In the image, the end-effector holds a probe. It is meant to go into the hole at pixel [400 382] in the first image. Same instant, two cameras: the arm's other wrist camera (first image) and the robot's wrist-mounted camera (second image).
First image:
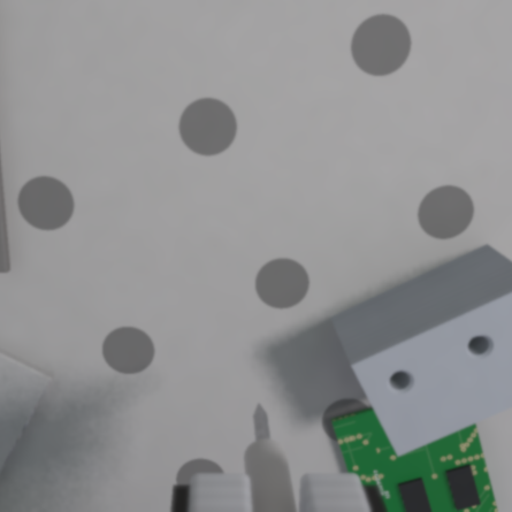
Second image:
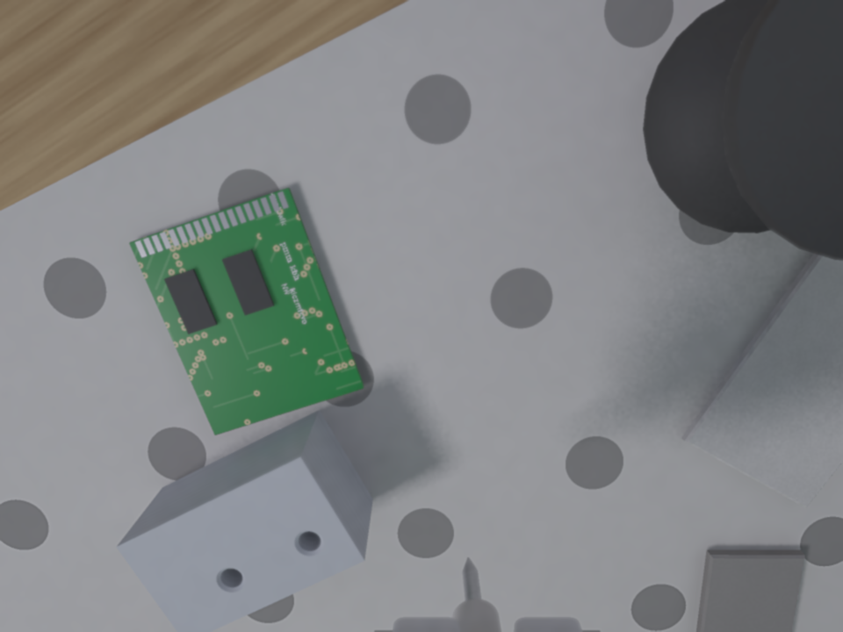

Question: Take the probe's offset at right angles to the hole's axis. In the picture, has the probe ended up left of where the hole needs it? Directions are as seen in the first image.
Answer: Yes
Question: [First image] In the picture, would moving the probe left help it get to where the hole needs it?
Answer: No
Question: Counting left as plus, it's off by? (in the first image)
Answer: 31.7 mm
